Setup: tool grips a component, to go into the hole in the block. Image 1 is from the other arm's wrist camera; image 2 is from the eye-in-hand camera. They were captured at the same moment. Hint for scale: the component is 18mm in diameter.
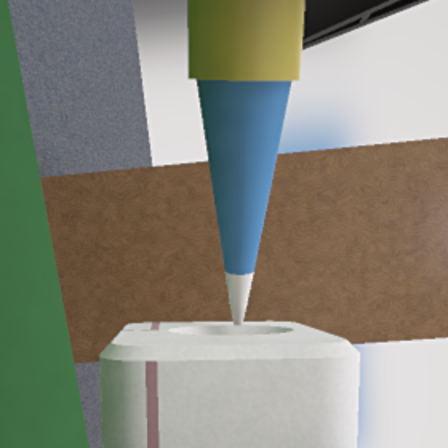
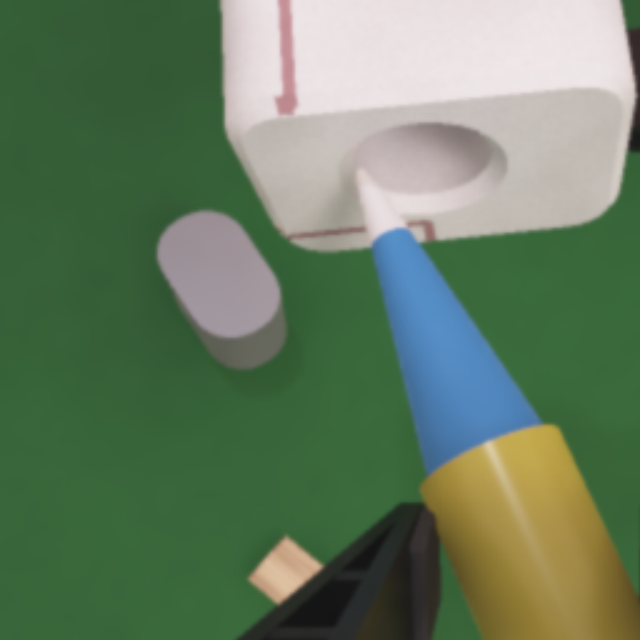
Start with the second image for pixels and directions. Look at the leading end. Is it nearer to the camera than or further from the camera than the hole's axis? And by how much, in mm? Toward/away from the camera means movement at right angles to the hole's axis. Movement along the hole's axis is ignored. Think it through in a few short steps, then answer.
The second image: leading end at (361, 172), hole at (424, 172)
The first image: leading end at (237, 323), hole at (231, 329)
Let g be the gap along the axis, d the offset away from the second image's camera, and s the offset to the right in the second image
s ≈ -8.2 mm
In the second image it looks -0.5 mm out along the axis: 0.85 g + 0.52 d + 0.02 s = -0.5
In the first image it looks 1.3 mm across the axis (right is positive): -1.0 d + 0.02 s = 1.3
Solving: g = 0.5 mm, d = -1.5 mm
=> 1.5 mm nearer
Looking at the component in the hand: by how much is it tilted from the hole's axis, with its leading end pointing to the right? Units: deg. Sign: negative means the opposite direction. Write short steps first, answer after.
Leading end at (361, 172)
50 mm back along its center line: (517, 521)
If it were straight, that would be at (389, 555)
The difference has a component of 129.8 px to the right
At about 8.67 px/mm, that's 129.8 / 8.67 = 15.0 mm
Its rear end leans asin(15.0 / 50) = 17° that way, so its leading end points to the left
=> -17
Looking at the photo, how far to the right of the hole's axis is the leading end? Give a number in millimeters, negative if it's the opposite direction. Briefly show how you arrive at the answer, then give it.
Leading end at (361, 172), hole at (424, 172)
Gap along the axis ≈ 0.4 mm
Pushed straight in, it lands at (360, 169)
Its miss has a component of 62.8 px to the left
Scale that way ≈ 7.68 px/mm
Offset = 62.8 / 7.68 = 8.2 mm
=> -8.2
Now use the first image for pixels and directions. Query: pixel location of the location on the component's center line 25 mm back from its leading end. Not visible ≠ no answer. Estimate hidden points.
(241, 189)
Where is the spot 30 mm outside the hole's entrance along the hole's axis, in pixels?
(230, 154)
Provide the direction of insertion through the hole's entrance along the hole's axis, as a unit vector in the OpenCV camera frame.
[0.00, 0.99, 0.17]
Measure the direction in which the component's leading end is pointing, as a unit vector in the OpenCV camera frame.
[-0.01, 0.89, 0.46]
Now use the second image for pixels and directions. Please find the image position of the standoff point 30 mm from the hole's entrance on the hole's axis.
(444, 385)
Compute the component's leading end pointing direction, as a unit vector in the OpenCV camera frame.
[-0.41, -0.88, 0.25]
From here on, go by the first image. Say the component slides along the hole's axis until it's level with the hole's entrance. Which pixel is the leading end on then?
(237, 326)
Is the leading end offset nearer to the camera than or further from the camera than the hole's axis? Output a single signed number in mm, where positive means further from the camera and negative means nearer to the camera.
+8.2
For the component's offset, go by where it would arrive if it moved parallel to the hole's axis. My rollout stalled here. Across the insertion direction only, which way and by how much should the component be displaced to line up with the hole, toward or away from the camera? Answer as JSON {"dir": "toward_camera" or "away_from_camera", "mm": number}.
{"dir": "toward_camera", "mm": 8.2}
